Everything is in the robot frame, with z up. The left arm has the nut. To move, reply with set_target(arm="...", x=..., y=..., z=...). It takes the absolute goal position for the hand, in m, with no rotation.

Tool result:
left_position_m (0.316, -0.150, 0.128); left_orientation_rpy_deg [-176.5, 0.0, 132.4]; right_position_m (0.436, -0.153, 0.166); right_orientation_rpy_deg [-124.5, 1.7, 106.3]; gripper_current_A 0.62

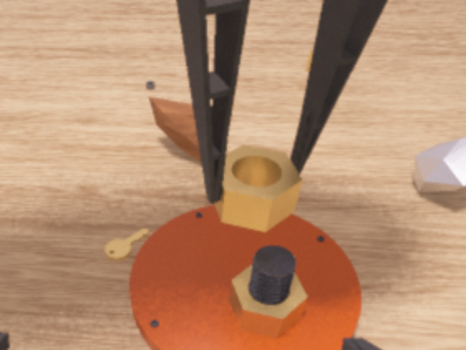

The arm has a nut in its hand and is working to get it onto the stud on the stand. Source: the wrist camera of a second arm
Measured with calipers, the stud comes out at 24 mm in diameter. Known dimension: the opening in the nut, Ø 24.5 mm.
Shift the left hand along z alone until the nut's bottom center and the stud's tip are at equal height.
set_target(arm="left", x=0.316, y=-0.150, z=0.101)
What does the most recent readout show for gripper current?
0.62 A
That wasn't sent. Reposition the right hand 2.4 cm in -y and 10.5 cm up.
set_target(arm="right", x=0.436, y=-0.177, z=0.271)
